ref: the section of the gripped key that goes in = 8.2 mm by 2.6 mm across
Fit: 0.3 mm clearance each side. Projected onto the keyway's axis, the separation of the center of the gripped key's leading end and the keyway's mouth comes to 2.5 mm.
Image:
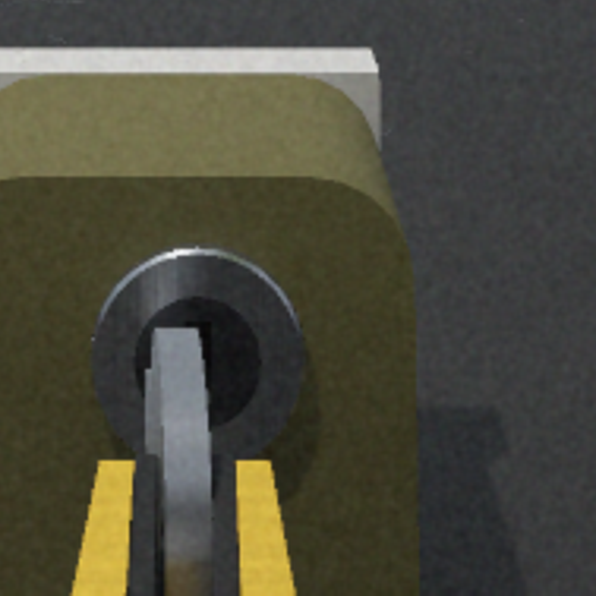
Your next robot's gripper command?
Tilt the gripped key's tail end 4° to the left and 20° away from the viewer, pivoting on its tip. Shift the gripped key 4 mm to the right and 1 mm toward the viewer. Then push it straight in.
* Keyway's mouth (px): [197, 362]
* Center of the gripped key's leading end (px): [156, 390]
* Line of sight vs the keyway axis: 31°
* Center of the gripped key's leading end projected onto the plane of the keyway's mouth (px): [157, 375]
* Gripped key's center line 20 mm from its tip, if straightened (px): [149, 532]
